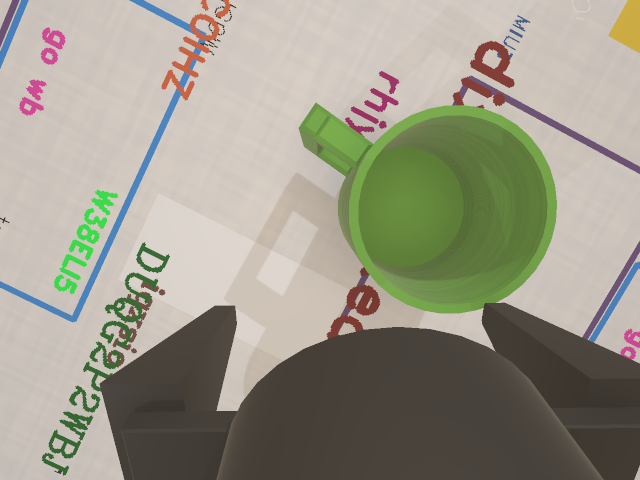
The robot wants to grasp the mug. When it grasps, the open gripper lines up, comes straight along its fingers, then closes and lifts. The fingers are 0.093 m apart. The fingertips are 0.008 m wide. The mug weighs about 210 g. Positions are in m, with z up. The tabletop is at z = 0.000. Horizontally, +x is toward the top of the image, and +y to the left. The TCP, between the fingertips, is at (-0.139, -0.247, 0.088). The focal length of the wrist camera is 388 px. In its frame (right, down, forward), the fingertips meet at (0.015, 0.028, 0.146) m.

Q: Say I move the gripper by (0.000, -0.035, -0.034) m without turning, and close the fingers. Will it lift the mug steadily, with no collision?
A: No

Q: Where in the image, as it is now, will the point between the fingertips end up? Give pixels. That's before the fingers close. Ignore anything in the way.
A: (427, 291)

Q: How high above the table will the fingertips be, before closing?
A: 0.054 m

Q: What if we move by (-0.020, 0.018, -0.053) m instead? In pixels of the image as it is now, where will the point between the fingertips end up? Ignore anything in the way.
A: (313, 321)

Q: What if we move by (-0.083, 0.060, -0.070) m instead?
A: (241, 420)

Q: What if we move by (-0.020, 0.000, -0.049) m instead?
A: (349, 325)

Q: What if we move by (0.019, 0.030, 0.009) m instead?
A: (277, 268)

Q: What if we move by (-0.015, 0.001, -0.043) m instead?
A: (348, 317)

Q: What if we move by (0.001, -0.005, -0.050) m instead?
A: (358, 283)

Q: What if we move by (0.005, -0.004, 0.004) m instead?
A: (372, 303)

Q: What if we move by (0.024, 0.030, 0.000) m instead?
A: (279, 250)
